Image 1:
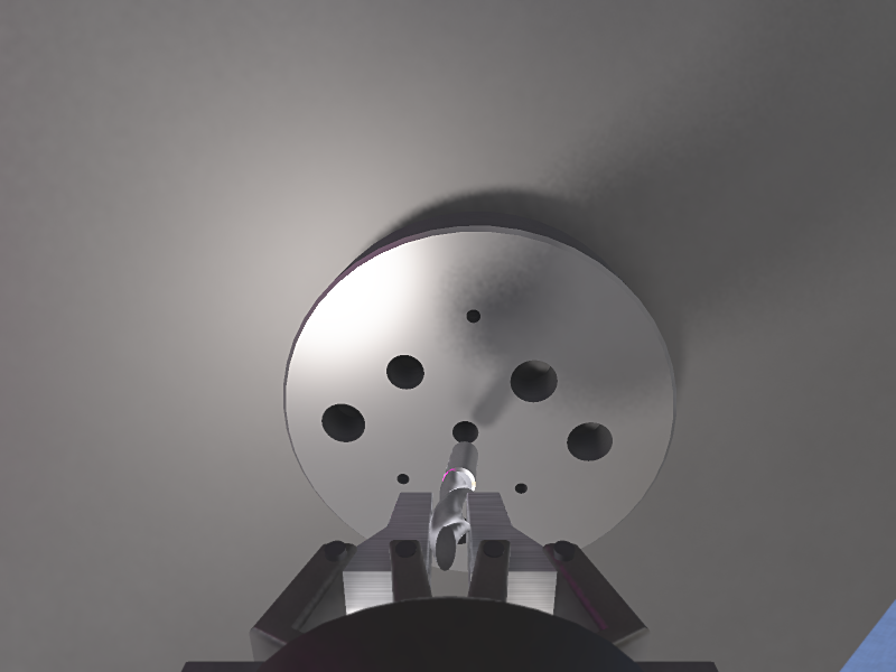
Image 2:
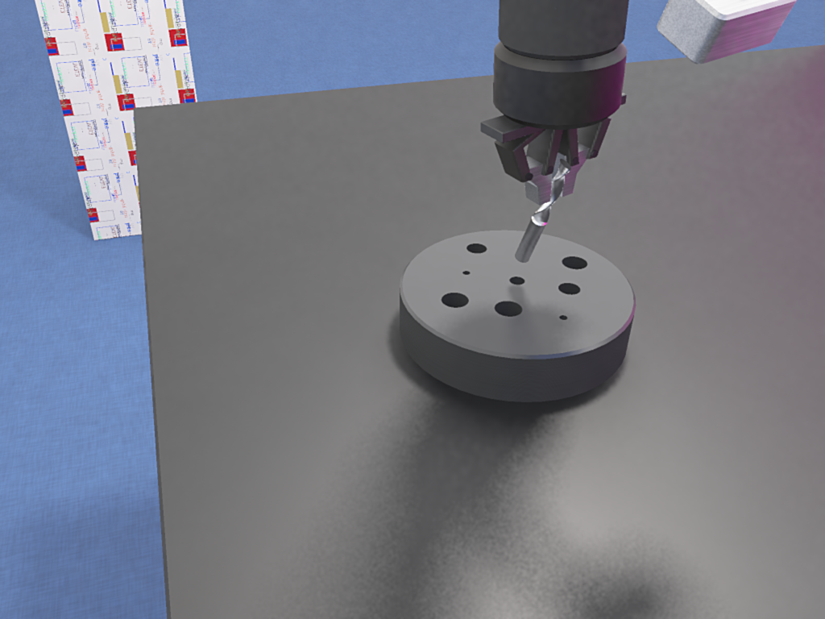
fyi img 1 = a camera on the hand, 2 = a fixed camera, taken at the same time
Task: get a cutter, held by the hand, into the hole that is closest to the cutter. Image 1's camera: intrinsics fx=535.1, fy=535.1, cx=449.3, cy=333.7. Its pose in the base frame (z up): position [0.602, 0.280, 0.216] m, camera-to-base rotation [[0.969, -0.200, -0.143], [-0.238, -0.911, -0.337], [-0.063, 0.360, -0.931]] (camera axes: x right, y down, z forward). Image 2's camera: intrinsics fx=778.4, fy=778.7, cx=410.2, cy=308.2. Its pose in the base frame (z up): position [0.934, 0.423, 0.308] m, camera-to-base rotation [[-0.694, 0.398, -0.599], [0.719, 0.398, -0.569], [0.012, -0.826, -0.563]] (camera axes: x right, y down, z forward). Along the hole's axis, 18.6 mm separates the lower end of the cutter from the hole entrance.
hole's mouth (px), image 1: [465, 432]
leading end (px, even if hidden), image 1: [464, 454]
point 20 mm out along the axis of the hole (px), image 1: [463, 462]
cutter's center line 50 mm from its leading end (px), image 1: [455, 501]
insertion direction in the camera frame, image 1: [0.06, -0.36, 0.93]
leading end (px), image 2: [521, 258]
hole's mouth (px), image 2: [517, 280]
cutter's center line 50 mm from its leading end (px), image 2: [547, 201]
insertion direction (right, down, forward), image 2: [-0.01, 0.83, 0.56]
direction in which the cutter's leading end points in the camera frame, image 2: [-0.21, 0.62, 0.76]
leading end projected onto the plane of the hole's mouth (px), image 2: [518, 282]
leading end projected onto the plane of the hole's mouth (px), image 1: [466, 427]
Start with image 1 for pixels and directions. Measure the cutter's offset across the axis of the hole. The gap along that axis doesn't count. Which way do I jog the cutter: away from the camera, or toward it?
away
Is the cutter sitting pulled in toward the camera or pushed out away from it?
Pulled in toward the camera, 2.4 mm.
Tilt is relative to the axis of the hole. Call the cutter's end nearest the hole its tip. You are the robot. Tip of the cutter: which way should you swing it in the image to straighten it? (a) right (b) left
b
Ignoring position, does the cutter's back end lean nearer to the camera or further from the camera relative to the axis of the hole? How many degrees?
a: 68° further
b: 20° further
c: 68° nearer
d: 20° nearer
d
